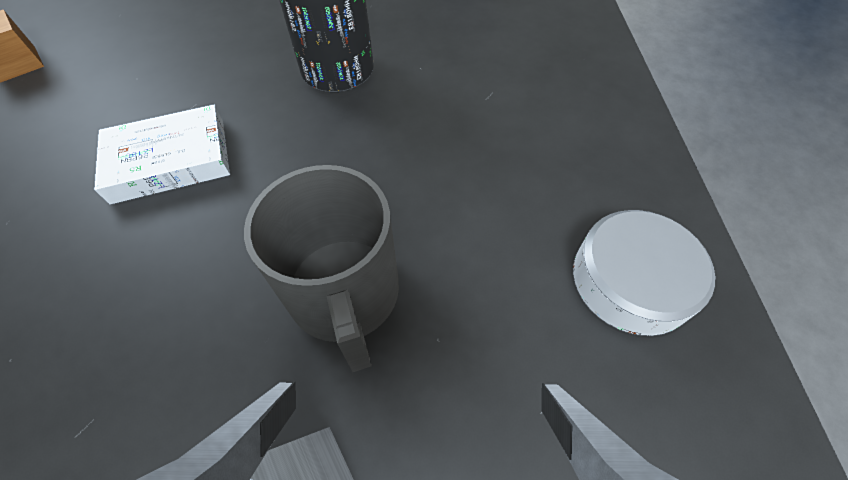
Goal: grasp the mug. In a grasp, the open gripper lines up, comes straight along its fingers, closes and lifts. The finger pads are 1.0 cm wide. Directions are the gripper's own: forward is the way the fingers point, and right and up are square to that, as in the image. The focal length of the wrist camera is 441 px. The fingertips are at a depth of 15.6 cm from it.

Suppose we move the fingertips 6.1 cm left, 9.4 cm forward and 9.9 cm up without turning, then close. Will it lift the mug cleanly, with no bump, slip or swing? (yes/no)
no

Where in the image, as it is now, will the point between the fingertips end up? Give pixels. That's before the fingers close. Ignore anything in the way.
[313, 151]
